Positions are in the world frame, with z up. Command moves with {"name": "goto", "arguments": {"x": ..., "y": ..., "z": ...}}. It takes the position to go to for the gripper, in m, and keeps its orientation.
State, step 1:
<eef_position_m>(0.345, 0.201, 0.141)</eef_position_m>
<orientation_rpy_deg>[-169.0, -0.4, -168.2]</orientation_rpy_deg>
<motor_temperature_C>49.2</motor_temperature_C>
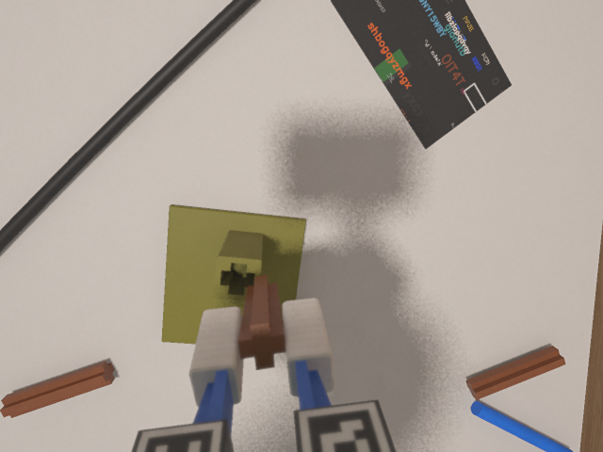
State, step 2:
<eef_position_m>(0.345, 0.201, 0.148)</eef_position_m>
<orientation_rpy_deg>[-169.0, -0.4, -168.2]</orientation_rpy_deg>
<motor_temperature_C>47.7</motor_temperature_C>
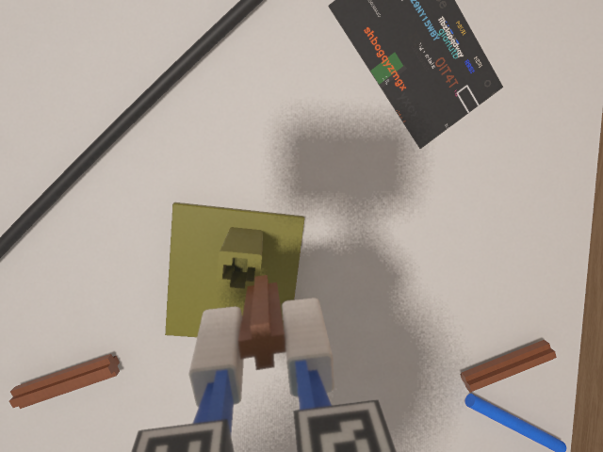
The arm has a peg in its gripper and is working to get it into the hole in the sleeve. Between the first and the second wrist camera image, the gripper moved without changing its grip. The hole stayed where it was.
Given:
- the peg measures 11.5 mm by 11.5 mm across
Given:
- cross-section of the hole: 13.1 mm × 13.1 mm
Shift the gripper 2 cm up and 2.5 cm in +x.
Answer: {"name": "goto", "arguments": {"x": 0.370, "y": 0.201, "z": 0.168}}
